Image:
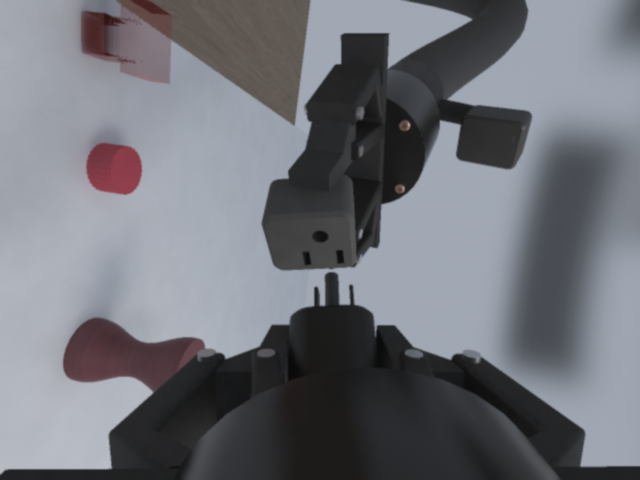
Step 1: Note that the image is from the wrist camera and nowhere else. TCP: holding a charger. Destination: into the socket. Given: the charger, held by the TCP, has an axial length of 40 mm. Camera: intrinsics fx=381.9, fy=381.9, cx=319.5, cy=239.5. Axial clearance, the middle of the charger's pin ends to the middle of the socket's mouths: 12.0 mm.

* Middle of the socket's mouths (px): x=322, y=248
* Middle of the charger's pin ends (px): x=332, y=282
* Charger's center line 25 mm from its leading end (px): x=335, y=351
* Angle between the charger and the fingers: 45°
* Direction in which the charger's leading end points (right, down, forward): [-0.01, -0.82, 0.57]
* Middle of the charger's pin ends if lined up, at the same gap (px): x=320, y=272
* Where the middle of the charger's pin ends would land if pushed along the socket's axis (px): x=333, y=258
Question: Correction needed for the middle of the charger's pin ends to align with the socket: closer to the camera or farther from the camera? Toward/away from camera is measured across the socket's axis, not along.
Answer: Closer
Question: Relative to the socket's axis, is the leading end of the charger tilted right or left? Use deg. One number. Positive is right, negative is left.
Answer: -3
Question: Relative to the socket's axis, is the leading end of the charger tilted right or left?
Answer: Left
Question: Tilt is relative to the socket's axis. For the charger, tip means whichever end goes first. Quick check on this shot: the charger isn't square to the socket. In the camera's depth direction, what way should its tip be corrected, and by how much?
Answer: Away from the camera, 11°
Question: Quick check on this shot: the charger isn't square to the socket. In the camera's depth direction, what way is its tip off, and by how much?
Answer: Toward the camera, 11°
